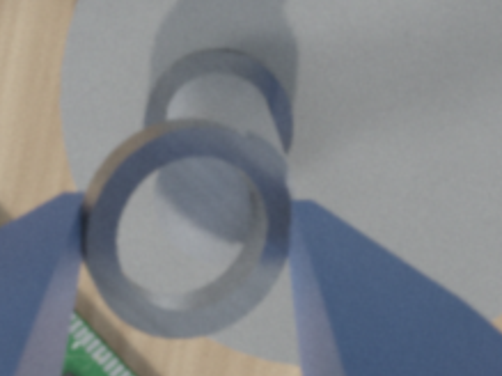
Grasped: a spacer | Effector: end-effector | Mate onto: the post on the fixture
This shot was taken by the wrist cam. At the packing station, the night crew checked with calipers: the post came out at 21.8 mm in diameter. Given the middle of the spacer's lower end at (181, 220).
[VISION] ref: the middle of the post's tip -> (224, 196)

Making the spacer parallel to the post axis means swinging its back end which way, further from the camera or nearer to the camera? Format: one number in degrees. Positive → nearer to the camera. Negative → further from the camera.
1
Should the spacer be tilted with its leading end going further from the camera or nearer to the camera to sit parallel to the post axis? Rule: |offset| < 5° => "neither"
neither
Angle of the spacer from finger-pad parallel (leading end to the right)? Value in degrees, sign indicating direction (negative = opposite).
-18
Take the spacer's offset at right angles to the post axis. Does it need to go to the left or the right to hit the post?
right
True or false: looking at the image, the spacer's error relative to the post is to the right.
False
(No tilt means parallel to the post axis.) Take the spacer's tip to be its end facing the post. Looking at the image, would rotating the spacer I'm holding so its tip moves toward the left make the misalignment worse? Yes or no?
Yes
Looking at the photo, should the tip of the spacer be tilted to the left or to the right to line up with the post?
To the right.
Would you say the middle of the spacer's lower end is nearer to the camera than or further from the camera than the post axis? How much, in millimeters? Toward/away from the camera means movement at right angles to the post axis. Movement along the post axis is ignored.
1.7 mm further
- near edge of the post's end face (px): (224, 126)
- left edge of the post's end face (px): (153, 197)
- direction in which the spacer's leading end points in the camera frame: [-0.32, -0.09, 0.94]
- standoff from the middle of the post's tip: 5.9 mm
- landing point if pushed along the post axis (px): (181, 207)
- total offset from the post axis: 6.8 mm
